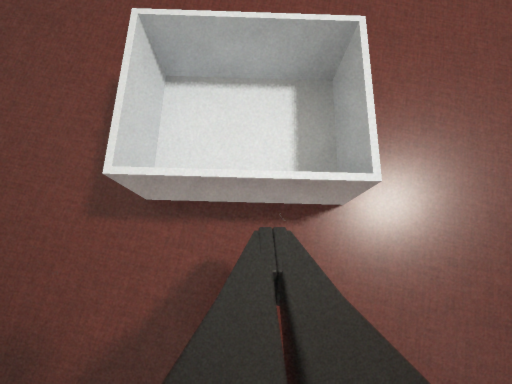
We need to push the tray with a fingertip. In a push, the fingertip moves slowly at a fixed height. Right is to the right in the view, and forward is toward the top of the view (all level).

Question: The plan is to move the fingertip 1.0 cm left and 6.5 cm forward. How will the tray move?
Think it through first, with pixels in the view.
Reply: The push goes from [271, 243] to [251, 124].
In the view, it goes mostly up.
The center of mass is at [247, 120]. Projected to the push's height, it's at [246, 94].
The push's line passes through the center of mass.
Pushing up, through the center of mass, slides it with almost no turn.
Answer: It slides along with almost no turn.

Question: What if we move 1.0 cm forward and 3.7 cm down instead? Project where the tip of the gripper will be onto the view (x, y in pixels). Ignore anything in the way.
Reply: [267, 230]

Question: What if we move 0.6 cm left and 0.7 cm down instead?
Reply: [259, 244]
